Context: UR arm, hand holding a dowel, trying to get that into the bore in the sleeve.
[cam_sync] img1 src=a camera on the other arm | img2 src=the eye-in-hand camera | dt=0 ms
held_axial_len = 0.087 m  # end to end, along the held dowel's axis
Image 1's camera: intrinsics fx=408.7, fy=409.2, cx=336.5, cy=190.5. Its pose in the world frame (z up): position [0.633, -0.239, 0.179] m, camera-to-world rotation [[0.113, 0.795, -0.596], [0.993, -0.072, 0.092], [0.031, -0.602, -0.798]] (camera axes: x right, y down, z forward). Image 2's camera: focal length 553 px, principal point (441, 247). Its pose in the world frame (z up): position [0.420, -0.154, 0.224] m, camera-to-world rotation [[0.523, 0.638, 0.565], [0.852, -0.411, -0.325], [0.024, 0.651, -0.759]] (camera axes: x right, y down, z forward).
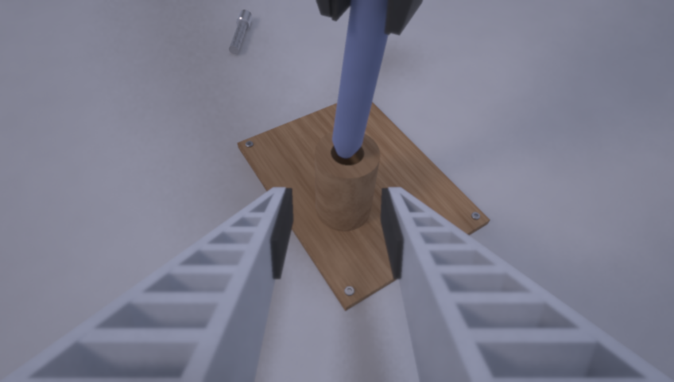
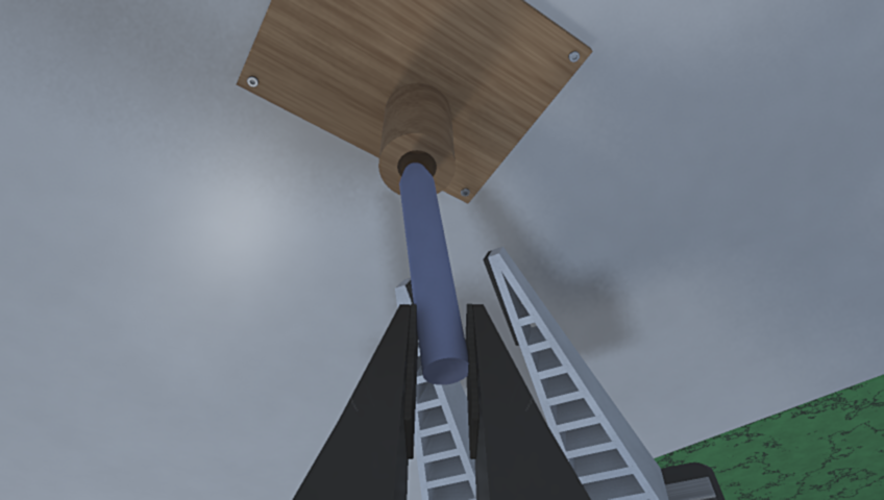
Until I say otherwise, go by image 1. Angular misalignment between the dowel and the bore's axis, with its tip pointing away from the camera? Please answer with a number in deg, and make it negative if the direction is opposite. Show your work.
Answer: If it were straight, the dowel would be seen about 43° from end-on
It's seen about 37° from end-on
Its tail end leans 43 - 37 = 6° towards the camera, so its tip points away from the camera
Answer: 6

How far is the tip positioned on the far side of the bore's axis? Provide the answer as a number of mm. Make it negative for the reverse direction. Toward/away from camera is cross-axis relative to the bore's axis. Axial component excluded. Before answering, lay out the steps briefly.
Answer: Image 1: tip at (345, 150), bore at (347, 152)
Image 2: tip at (414, 171), bore at (417, 167)
Let g be the gap along the axis, d the offset away from image 1's camera, and s the offset to the right in image 1
s ≈ -1.0 mm
In image 1 it looks 0.8 mm out along the axis: 0.68 g + 0.74 d = 0.8
In image 2 it looks 1.5 mm out along the axis: 0.54 g - 0.77 d - 0.34 s = 1.5
Solving: g = 1.6 mm, d = -0.4 mm
Answer: -0.4

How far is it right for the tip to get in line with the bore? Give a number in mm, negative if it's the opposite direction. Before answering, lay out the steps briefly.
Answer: Tip at (345, 150), bore at (347, 152)
Gap along the axis ≈ 1.6 mm
Pushed straight in, it lands at (345, 153)
Its miss has a component of 2.3 px left
Scale that way ≈ 2.29 px/mm
Offset = 2.3 / 2.29 = 1.0 mm
Answer: 1.0

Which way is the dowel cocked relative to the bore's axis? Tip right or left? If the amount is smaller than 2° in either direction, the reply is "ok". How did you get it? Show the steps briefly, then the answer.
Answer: Tip at (345, 150)
50 mm back along its center line: (362, 60)
If it were straight, that would be at (352, 49)
The difference has a component of 10.8 px right
At about 3.0 px/mm, that's 10.8 / 3.0 = 3.6 mm
Its tail end leans asin(3.6 / 50) = 4° that way, so its tip points left
Answer: left
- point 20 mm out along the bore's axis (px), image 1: (350, 118)
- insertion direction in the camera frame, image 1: [-0.03, 0.60, 0.80]
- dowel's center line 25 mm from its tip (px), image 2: (421, 215)
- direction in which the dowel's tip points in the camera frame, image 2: [-0.13, -0.70, 0.70]
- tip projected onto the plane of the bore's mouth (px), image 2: (414, 169)
